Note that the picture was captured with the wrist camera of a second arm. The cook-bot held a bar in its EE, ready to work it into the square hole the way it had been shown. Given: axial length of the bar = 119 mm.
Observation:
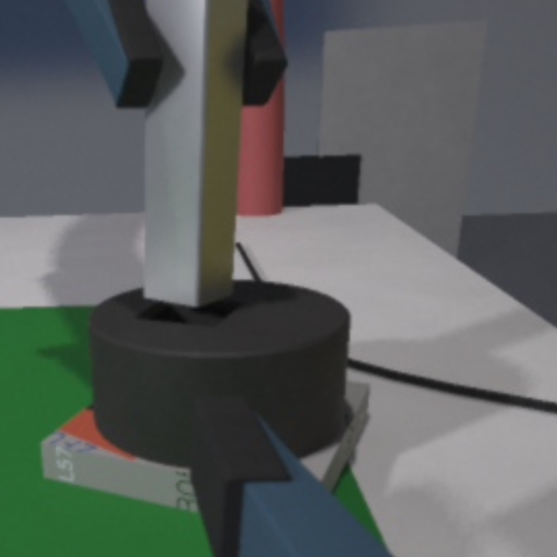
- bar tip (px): (188, 295)
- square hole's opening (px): (189, 310)
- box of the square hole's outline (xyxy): [141, 298, 236, 324]
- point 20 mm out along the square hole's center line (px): (188, 244)

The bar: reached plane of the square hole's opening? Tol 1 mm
no
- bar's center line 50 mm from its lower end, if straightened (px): (186, 120)
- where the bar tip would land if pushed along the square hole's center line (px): (188, 308)

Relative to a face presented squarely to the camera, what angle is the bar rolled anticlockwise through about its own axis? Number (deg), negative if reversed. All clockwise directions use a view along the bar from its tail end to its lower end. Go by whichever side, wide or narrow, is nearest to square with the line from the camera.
-34

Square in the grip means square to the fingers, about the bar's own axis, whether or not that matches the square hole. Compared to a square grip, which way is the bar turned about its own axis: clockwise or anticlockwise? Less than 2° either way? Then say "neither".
anticlockwise

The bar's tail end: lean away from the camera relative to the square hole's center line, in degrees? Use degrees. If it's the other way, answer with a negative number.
2

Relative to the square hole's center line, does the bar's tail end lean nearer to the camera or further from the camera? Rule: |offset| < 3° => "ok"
ok

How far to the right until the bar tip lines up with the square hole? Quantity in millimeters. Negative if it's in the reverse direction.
0.3

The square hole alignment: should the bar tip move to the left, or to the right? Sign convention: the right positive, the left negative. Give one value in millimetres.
0.3

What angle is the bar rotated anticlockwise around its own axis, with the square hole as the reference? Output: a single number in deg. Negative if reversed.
-12

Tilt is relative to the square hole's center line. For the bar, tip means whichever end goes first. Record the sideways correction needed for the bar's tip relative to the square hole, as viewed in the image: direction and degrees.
Right, 2°
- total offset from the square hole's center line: 2.1 mm
